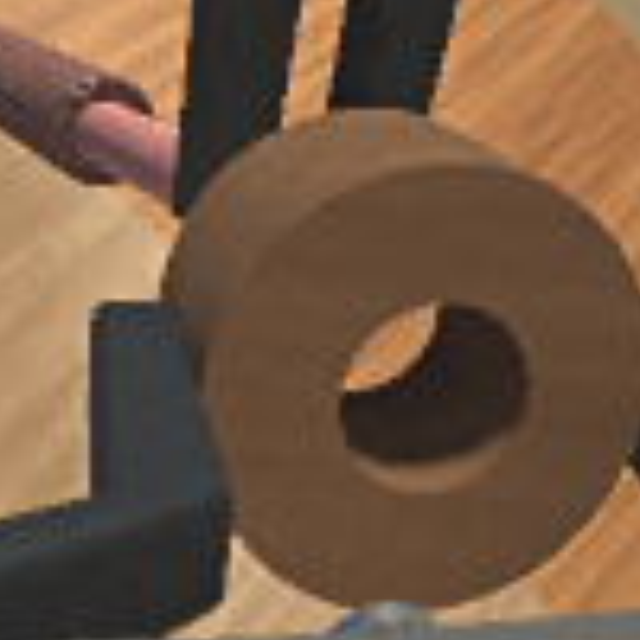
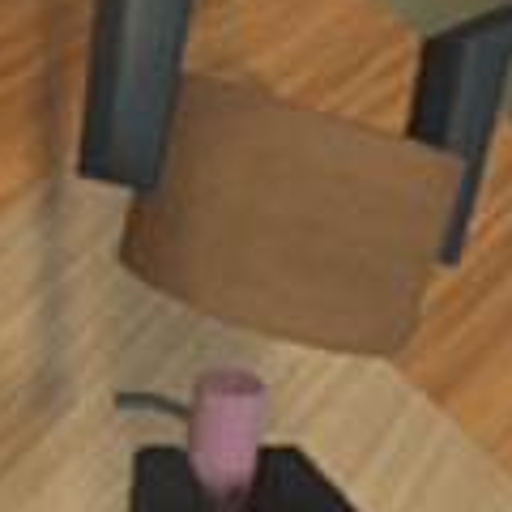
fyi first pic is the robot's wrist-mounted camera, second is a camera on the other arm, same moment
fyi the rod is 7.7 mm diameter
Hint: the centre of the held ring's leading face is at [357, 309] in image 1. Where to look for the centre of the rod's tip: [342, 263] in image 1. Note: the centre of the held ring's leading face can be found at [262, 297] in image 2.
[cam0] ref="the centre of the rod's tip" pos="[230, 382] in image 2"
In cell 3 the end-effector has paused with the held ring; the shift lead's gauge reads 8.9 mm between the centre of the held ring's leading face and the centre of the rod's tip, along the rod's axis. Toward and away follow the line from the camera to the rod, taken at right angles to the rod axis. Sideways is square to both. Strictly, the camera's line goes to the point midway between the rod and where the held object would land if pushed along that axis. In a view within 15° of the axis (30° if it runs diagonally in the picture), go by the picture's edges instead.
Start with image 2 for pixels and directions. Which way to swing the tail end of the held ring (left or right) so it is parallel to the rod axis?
left

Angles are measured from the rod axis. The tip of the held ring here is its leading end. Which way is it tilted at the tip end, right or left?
left

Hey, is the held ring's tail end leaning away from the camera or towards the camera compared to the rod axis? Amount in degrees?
away, 6°

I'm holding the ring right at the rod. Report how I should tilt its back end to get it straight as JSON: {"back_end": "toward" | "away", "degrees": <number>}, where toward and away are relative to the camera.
{"back_end": "toward", "degrees": 6}

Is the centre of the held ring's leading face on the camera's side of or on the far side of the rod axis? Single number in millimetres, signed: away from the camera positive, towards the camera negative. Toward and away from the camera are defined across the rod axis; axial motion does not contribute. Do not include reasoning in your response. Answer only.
2.5

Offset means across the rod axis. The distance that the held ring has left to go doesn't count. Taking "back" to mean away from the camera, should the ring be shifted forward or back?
forward

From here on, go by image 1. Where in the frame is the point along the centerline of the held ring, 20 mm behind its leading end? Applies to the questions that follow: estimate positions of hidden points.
[436, 399]

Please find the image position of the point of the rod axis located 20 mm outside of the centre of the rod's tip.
[464, 332]

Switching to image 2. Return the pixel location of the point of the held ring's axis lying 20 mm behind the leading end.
[316, 111]

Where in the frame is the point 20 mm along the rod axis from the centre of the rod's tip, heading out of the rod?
[251, 196]

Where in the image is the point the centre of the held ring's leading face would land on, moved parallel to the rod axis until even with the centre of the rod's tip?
[251, 376]

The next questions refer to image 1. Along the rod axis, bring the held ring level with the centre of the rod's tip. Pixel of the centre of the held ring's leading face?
[308, 279]

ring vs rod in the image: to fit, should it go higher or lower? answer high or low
high
